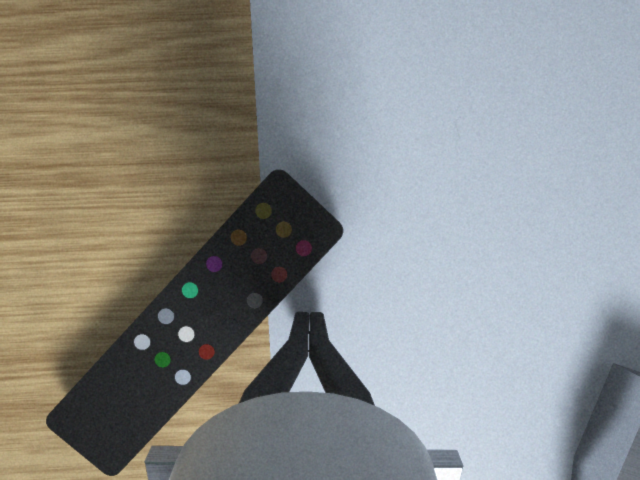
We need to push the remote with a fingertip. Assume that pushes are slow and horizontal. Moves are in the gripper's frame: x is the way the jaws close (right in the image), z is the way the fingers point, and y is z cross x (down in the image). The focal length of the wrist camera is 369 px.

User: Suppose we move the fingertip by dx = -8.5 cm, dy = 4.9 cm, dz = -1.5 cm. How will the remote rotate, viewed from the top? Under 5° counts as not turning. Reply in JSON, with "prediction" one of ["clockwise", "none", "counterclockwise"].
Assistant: {"prediction": "clockwise"}
